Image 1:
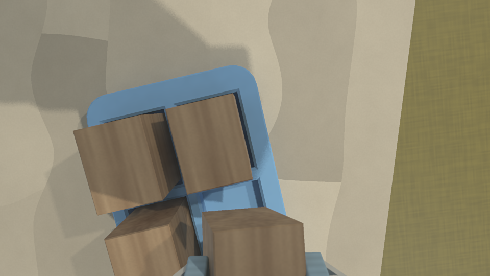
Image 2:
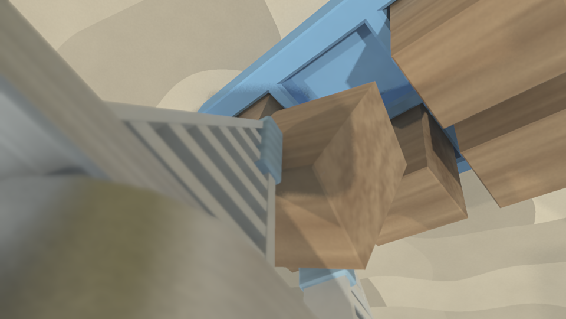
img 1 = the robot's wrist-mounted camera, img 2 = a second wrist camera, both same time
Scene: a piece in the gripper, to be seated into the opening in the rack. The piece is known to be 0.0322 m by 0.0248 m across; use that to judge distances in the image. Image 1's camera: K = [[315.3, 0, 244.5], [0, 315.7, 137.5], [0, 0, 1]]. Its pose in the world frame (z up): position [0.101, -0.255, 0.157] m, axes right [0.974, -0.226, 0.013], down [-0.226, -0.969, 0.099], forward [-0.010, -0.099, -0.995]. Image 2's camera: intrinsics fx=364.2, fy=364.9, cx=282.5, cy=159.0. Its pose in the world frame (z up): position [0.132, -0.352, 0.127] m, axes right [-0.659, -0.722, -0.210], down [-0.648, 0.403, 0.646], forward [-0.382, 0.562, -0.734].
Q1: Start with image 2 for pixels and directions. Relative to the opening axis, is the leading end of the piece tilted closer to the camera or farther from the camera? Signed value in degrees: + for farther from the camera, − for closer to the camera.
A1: +4
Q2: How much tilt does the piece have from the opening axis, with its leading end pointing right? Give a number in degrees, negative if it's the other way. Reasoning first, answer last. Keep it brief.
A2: Leading end at x=338, y=136
30 mm back along its center line: x=292, y=199
If it were straight, that would be at x=325, y=215
The difference has a component of 35.1 px left
At about 4.43 px/mm, that's 35.1 / 4.43 = 7.9 mm
Its back end leans asin(7.9 / 30) = 15° that way, so its leading end points right
So: +15
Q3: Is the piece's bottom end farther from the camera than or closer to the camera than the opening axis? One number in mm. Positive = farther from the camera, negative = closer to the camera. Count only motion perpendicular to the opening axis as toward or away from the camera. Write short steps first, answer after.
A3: Image 2: leading end at x=338, y=136, opening at x=344, y=88
Image 1: leading end at x=236, y=252, opening at x=236, y=223
Let g be the gap along the axis, d the offset away from image 2's camera, and s the offset to the right in image 2
s ≈ 0.6 mm
In image 2 it looks 13.4 mm out along the axis: 0.5 g + 0.87 d = 13.4
In image 1 it looks 10.5 mm out along the axis: 0.36 g - 0.46 d + 0.82 s = 10.5
Solving: g = 27.4 mm, d = -0.3 mm
So: -0.3
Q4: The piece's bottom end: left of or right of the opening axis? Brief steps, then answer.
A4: Leading end at x=338, y=136, opening at x=344, y=88
Gap along the axis ≈ 27.6 mm
Pushed straight in, it lands at x=346, y=87
Its miss has a component of 1.8 px right
Scale that way ≈ 2.95 px/mm
Offset = 1.8 / 2.95 = 0.6 mm
So: right
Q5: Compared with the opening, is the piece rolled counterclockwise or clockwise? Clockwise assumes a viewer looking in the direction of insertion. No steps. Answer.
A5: clockwise
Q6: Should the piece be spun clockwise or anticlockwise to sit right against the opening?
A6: anticlockwise
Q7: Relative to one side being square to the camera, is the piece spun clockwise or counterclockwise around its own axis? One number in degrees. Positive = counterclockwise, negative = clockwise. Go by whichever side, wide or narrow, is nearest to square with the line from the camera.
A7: -36
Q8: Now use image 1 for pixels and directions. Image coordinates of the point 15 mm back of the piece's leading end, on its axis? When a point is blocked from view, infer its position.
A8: x=244, y=263
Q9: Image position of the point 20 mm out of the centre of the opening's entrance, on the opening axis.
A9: x=236, y=241
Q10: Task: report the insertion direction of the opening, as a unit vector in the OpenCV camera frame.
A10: [-0.01, -0.10, 1.00]
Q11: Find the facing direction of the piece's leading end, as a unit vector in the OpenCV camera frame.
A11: [-0.21, 0.09, 0.97]
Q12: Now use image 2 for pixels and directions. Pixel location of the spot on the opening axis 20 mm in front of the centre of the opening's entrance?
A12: x=338, y=121
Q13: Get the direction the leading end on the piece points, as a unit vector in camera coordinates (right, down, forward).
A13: [0.46, -0.53, 0.72]
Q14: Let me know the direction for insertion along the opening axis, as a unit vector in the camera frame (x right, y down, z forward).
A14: [0.21, -0.65, 0.73]
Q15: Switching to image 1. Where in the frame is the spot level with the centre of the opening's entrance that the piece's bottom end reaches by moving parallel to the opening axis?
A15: x=236, y=224
